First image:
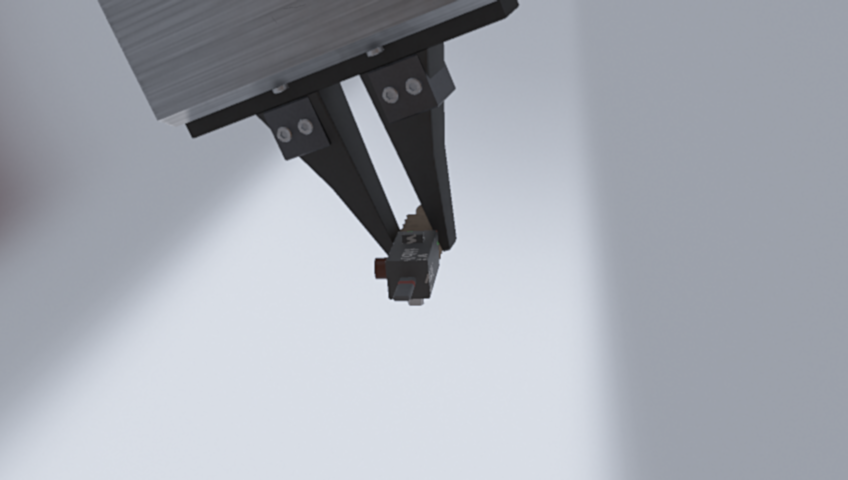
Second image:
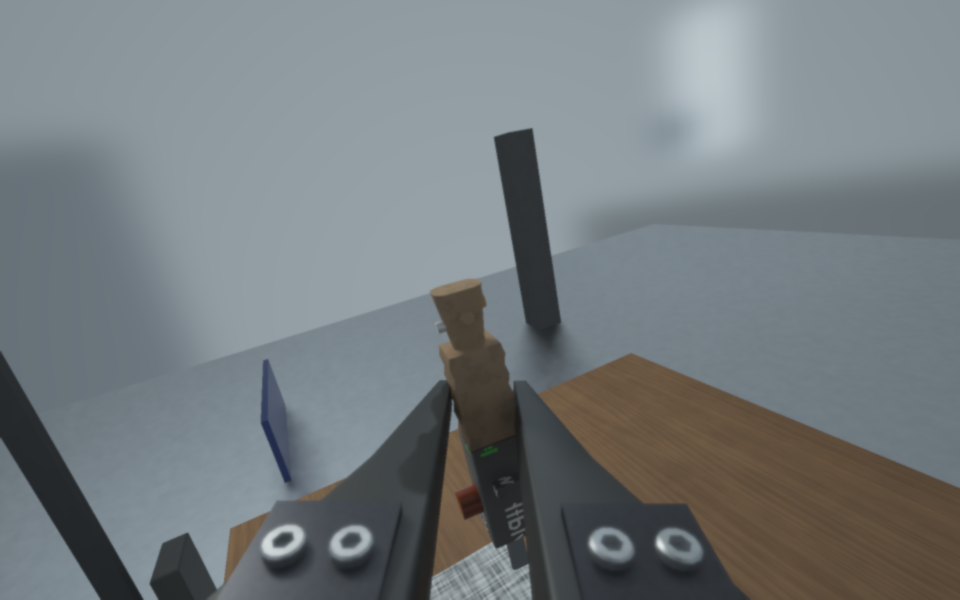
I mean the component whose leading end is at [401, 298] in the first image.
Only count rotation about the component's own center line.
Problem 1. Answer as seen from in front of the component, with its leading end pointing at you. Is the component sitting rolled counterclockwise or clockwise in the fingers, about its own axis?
clockwise
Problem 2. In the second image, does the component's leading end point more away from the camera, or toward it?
away
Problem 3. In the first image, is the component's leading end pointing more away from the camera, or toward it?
toward
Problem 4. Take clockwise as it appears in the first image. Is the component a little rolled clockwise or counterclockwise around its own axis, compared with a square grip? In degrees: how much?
19° clockwise
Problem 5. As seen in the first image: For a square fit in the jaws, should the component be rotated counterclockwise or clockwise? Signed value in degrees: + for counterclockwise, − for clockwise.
+19
